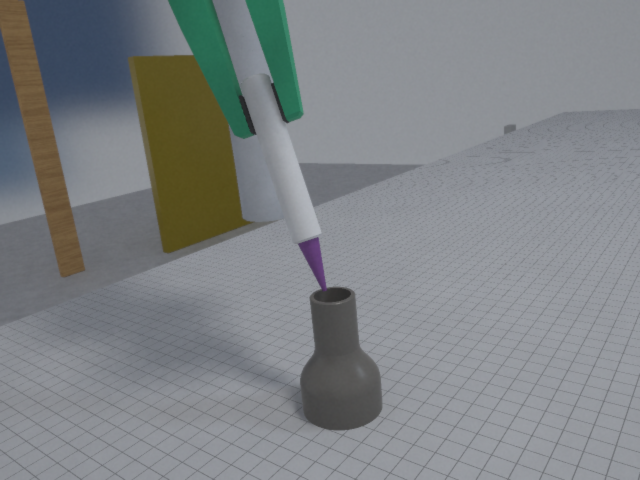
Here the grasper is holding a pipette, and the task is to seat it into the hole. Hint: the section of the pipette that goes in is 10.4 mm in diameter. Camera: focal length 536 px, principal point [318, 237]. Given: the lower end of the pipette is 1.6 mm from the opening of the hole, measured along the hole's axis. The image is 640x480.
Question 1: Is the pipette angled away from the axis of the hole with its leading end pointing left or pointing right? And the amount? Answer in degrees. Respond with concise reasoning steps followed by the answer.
Leading end at [324, 290]
50 mm back along its center line: [291, 189]
If it were straight, that would be at [314, 186]
The difference has a component of 24.4 px left
At about 2.19 px/mm, that's 24.4 / 2.19 = 11.1 mm
Its top leans asin(11.1 / 50) = 13° that way, so its leading end points right
Final answer: 13 deg right
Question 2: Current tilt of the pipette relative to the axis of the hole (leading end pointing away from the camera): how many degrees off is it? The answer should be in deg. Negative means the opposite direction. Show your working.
If it were straight, the pipette would be seen about 68° from end-on
It's seen about 84° from end-on
Its top leans 84 - 68 = 16° away from the camera, so its leading end points towards the camera
Final answer: -16
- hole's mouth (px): [332, 294]
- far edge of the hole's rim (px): [331, 288]
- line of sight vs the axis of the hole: 68 deg
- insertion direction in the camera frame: [0.09, 0.96, 0.27]
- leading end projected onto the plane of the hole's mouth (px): [325, 293]
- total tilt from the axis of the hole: 20 deg
